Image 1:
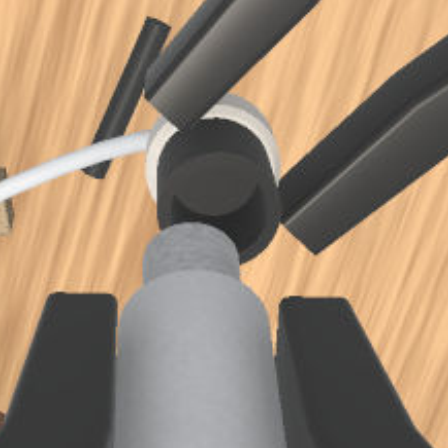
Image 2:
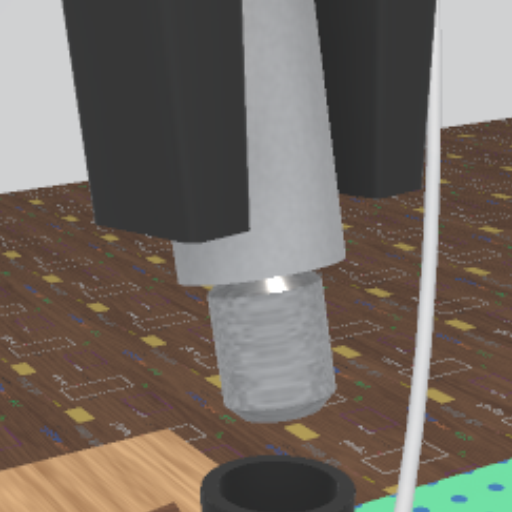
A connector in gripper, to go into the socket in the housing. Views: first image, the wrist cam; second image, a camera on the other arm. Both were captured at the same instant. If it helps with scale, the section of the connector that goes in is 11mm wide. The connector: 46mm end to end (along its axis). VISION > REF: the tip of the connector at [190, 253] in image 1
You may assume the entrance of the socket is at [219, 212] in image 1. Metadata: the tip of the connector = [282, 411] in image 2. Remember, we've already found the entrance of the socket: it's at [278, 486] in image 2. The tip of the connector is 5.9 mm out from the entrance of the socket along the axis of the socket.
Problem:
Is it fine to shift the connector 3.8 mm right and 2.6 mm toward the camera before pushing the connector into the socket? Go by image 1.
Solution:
Not yet. Swing the connector's tail end 13 degrees toward the camera, pivoting on its tip. Then make that move, and push it straight in.

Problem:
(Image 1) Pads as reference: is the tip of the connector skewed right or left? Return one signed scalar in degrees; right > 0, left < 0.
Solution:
0
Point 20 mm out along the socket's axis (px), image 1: [228, 280]
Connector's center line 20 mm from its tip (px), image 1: [195, 368]
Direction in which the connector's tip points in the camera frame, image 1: [0.01, -0.55, 0.84]
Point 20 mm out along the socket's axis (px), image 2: [283, 284]
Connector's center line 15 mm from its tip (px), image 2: [260, 258]
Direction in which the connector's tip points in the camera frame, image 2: [0.15, 0.95, 0.26]
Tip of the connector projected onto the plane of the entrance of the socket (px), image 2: [280, 466]
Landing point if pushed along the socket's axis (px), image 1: [189, 235]
